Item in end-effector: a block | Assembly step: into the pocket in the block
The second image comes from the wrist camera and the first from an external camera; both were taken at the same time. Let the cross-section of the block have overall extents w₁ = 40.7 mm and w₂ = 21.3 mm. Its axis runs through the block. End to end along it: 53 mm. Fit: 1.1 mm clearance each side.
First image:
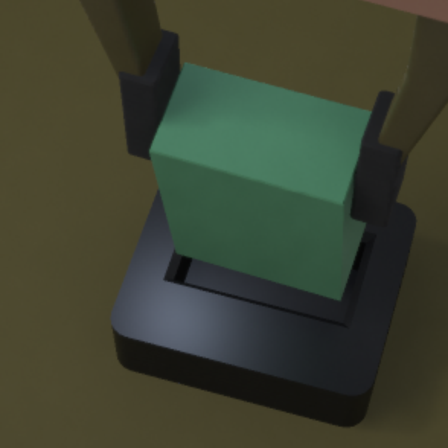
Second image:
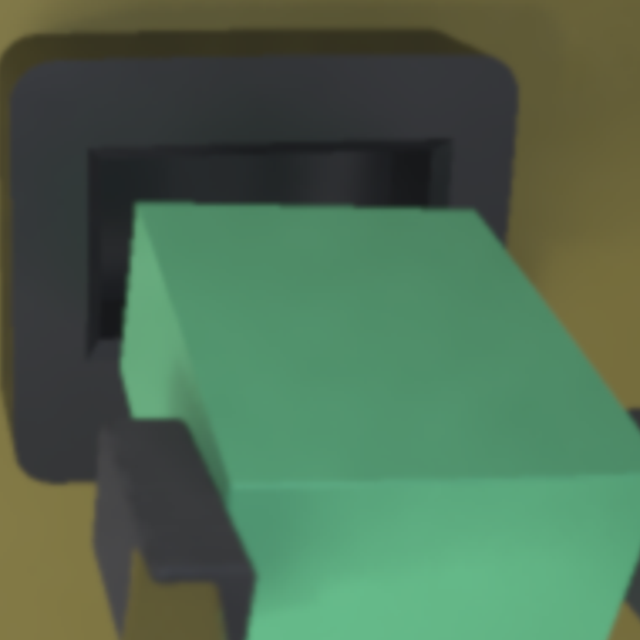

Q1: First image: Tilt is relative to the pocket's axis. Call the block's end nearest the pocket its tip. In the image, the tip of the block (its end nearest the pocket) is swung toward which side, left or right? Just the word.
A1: right

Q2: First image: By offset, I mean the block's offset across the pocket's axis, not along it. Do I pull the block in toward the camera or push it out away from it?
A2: Push it out away from the camera, 1 mm.

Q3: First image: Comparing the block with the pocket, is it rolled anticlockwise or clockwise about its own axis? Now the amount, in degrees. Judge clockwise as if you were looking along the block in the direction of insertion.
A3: 2.7 degrees clockwise

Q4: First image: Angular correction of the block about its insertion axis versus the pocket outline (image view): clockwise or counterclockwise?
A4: counterclockwise

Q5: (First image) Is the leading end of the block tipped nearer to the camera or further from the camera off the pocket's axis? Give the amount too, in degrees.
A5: 8.0 degrees further

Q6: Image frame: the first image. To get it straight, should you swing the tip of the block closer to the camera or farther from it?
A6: closer
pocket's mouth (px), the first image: [270, 257]
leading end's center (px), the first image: [271, 237]
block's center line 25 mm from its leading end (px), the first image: [267, 191]
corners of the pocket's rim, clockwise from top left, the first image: [201, 197], [366, 238], [343, 319], [173, 275]
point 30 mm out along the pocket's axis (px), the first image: [274, 189]
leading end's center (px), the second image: [298, 288]
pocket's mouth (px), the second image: [272, 249]
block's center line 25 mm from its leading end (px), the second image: [355, 405]
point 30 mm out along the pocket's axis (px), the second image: [347, 340]
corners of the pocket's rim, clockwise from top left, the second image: [103, 163], [438, 154], [423, 329], [102, 346]
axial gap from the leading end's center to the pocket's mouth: 11 mm
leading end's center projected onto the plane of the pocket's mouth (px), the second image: [273, 258]
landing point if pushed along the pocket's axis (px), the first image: [270, 260]
